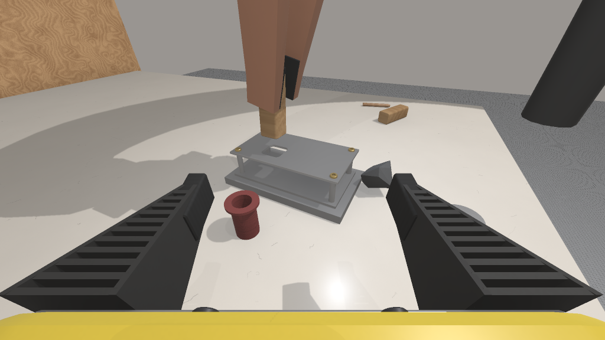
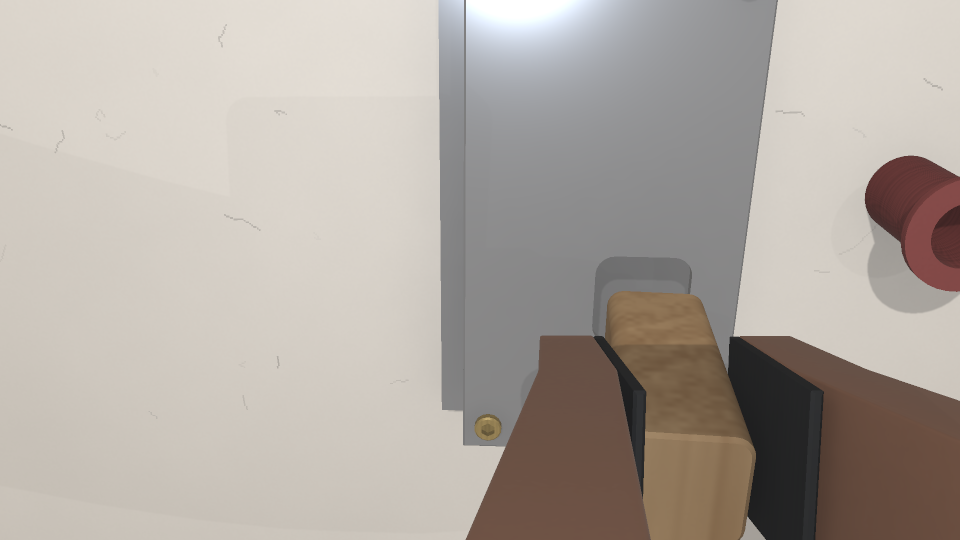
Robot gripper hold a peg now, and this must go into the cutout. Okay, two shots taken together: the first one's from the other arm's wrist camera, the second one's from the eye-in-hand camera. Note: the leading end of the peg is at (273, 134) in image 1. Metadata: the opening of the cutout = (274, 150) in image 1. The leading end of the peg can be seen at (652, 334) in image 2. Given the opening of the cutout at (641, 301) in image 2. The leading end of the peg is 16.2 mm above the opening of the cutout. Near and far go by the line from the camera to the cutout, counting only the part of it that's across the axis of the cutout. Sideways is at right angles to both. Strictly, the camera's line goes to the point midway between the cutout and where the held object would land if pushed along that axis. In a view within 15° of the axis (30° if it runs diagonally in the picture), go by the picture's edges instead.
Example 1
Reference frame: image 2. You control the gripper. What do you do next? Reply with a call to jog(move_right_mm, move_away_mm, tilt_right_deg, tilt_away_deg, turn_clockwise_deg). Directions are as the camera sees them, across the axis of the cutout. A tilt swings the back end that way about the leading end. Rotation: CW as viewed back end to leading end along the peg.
jog(0.0, 0.5, 3, 2, 0)
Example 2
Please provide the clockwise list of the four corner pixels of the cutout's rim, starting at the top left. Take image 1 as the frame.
(259, 153), (271, 144), (289, 148), (277, 158)
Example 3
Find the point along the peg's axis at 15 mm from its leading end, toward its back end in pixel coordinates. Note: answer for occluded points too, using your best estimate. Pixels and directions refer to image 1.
(272, 117)
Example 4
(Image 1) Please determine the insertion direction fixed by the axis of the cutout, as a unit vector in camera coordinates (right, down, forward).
[0.01, 0.82, 0.57]
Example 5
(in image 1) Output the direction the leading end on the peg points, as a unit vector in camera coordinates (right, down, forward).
[-0.02, 0.85, 0.53]
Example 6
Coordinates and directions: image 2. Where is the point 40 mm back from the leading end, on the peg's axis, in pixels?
(676, 455)
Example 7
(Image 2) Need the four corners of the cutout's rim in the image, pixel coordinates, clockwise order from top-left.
(596, 256), (694, 258), (684, 345), (591, 342)
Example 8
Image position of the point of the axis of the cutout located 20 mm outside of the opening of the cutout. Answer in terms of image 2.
(656, 345)
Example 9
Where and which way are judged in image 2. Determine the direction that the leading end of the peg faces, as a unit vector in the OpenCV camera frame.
[0.10, -0.36, 0.93]
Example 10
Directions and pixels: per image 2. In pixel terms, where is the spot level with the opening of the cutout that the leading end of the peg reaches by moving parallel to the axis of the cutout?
(640, 299)
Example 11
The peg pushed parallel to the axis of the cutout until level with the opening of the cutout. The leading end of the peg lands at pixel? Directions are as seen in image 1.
(275, 150)
